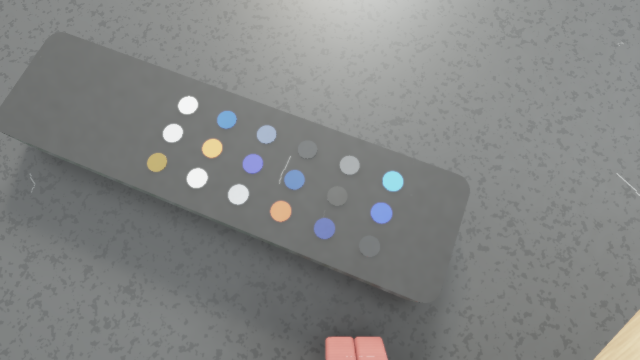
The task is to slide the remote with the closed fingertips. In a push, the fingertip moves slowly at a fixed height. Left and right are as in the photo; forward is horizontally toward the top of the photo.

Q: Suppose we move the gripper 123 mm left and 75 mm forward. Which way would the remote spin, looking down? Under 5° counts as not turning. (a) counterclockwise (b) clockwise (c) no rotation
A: c
